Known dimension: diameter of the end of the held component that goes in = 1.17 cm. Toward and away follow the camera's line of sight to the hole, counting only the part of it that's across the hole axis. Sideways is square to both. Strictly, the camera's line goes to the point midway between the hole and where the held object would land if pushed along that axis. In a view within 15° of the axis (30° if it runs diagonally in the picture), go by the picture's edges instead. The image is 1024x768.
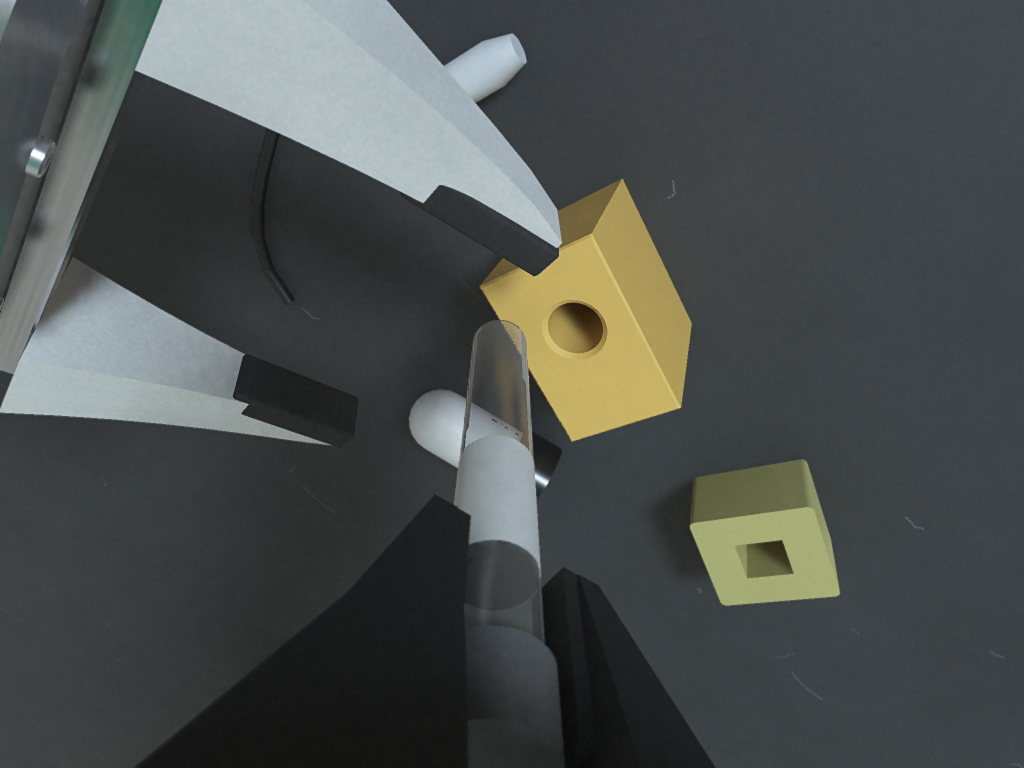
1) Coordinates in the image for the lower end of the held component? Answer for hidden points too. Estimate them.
(499, 343)
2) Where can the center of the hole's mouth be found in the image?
(574, 330)
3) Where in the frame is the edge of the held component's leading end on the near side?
(509, 322)
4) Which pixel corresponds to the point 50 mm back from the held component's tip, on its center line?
(496, 480)
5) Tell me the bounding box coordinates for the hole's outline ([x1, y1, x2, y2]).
[546, 304, 602, 355]
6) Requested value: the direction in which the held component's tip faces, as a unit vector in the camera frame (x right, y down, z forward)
[0.00, -0.47, 0.88]
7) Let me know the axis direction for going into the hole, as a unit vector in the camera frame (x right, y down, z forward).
[0.28, -0.51, 0.82]
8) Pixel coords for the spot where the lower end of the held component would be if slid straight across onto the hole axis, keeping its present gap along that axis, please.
(567, 345)
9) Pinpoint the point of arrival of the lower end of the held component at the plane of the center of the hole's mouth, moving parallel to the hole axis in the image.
(509, 328)
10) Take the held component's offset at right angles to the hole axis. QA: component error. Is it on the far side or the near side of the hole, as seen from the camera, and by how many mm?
Far side, 7.6 mm
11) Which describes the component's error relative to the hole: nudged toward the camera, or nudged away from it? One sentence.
It's nudged away from the camera.
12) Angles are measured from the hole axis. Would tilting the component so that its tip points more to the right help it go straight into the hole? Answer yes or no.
yes
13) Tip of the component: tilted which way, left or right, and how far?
13.3° to the left
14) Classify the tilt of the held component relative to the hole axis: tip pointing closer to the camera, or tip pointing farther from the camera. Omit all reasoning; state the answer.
Farther
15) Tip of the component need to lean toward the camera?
Yes
